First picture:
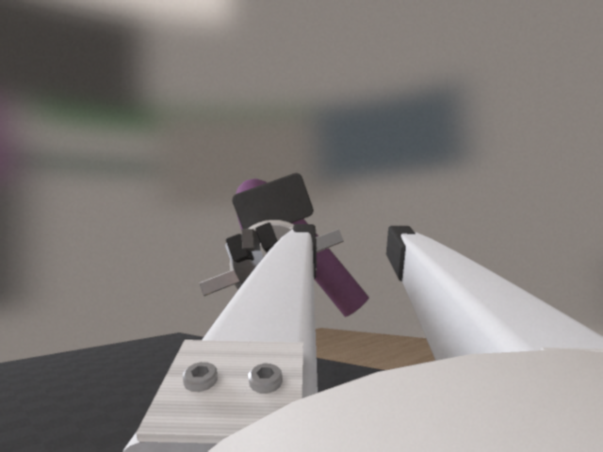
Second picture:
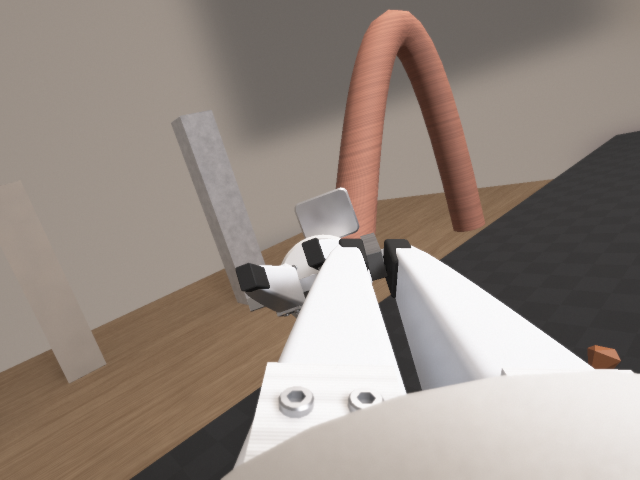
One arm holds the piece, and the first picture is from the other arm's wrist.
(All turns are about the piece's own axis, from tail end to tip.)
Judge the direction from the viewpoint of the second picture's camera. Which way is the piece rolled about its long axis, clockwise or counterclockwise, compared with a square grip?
Counterclockwise

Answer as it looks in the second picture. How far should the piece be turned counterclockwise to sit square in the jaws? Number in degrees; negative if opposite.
-17.5

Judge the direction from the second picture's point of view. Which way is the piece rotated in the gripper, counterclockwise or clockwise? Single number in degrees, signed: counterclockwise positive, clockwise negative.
17.5
